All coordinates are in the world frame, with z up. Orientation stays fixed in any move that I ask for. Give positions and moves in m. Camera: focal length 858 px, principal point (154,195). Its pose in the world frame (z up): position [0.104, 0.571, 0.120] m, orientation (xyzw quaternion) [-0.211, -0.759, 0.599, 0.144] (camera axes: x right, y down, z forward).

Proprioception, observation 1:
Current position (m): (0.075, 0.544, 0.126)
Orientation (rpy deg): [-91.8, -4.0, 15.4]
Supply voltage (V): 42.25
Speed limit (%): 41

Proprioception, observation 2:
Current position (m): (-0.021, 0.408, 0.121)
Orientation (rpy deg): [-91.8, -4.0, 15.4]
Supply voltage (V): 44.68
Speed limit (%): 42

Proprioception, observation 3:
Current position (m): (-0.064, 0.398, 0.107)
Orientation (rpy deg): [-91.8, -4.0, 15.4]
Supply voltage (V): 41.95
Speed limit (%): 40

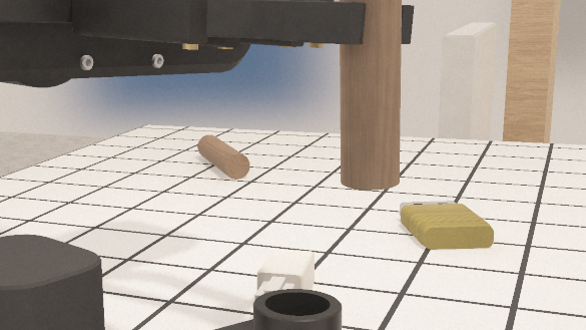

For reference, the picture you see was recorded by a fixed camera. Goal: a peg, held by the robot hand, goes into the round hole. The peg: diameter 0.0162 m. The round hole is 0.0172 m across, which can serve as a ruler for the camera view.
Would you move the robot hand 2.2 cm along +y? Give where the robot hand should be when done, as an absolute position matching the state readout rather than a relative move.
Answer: (-0.064, 0.420, 0.107)
